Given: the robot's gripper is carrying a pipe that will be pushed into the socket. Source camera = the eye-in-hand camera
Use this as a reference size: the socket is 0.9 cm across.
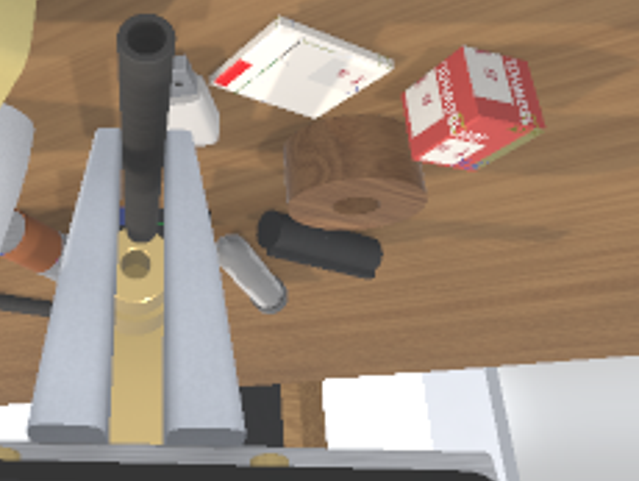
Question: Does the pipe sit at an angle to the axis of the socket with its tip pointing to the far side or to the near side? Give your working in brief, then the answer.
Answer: If it were straight, the pipe would be seen about 20° from end-on
It's seen about 16° from end-on
Its tail end leans 20 - 16 = 4° to the near side, so its tip points to the far side
Answer: Far side
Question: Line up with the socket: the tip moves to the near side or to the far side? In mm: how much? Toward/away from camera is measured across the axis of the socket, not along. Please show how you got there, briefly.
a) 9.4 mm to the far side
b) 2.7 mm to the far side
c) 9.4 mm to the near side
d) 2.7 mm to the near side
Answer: Tip at (141, 228), socket at (135, 263)
Gap along the axis ≈ 23.2 mm
Pushed straight in, it lands at (140, 255)
Its miss has a component of 8.5 px to the far side
Scale that way ≈ 3.18 px/mm
Offset = 8.5 / 3.18 = 2.7 mm
Answer: d
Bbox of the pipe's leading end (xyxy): [125, 213, 157, 243]
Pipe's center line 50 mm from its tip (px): (143, 162)
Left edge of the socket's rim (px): (120, 263)
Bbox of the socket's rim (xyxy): [120, 249, 150, 278]
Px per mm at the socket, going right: 3.3
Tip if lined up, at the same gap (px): (136, 237)
